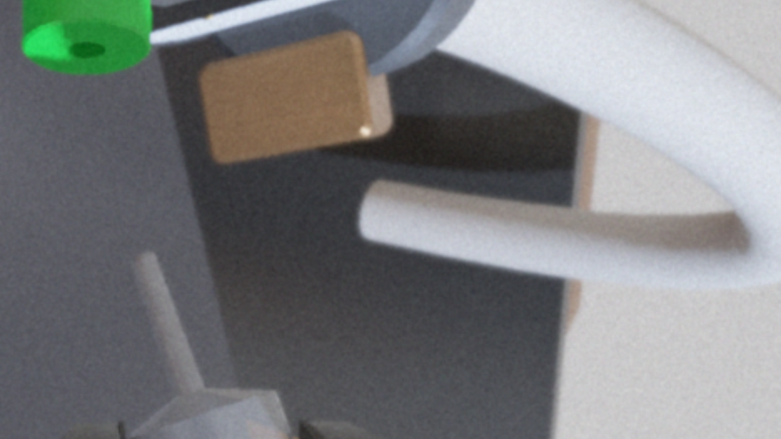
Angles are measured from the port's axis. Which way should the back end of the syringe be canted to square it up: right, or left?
It should be canted left.
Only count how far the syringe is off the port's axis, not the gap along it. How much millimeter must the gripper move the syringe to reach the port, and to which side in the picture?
7.0 mm to the left
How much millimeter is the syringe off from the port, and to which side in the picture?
7.0 mm to the right
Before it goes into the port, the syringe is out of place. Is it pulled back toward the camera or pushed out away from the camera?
Pulled back
